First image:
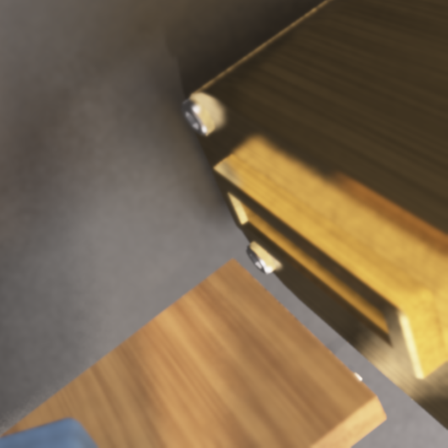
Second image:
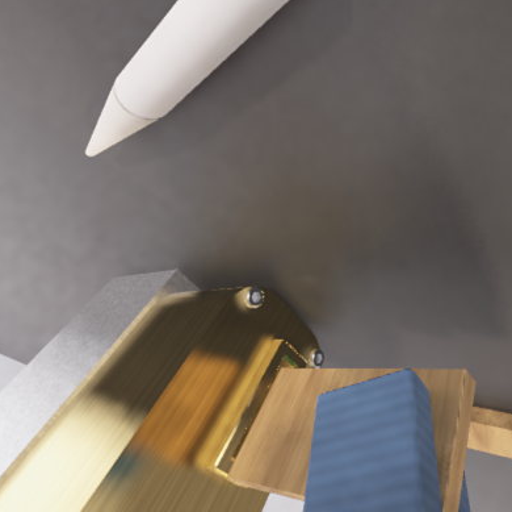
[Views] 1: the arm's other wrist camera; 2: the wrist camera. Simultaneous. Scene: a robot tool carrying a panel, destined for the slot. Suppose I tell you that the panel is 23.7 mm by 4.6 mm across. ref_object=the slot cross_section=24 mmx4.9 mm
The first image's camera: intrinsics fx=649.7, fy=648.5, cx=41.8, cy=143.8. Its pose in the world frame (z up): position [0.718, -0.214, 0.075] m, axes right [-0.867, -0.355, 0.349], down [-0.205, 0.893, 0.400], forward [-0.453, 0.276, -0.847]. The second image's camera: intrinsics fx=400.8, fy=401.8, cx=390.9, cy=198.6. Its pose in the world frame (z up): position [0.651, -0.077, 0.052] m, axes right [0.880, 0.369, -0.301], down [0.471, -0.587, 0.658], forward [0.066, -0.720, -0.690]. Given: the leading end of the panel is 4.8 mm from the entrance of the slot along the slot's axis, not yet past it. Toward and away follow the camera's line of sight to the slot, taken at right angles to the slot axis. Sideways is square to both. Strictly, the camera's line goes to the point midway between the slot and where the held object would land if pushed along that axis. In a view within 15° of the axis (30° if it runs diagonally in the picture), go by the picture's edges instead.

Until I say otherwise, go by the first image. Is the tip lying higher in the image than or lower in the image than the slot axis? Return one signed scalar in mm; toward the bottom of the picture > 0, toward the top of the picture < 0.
5.7

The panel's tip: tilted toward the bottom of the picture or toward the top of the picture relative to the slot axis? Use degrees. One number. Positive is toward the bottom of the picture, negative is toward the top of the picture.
-1

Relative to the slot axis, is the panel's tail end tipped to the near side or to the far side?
Far side

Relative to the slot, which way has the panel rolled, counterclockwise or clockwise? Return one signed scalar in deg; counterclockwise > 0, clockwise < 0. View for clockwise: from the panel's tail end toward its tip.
0

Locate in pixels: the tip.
x=301, y=327

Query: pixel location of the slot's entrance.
x=300, y=261

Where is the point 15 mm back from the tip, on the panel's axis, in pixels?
x=196, y=408

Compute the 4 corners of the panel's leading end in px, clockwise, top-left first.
x=233, y=257, x=377, y=395, x=388, y=417, x=245, y=278

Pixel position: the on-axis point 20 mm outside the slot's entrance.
x=162, y=362

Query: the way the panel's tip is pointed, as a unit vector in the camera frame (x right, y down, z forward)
[0.80, -0.60, 0.02]

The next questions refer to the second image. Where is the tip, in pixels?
x=262, y=422

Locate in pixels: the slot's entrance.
x=267, y=408

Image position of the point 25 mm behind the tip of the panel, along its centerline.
x=343, y=431

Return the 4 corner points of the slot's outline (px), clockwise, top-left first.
x=285, y=358, x=295, y=367, x=247, y=466, x=233, y=457

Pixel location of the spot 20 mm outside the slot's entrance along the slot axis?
x=328, y=417

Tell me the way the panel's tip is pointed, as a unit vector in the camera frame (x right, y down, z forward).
[-0.81, 0.22, 0.54]

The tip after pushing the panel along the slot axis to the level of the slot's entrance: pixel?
x=248, y=419

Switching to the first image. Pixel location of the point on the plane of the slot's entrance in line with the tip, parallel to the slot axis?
x=335, y=302
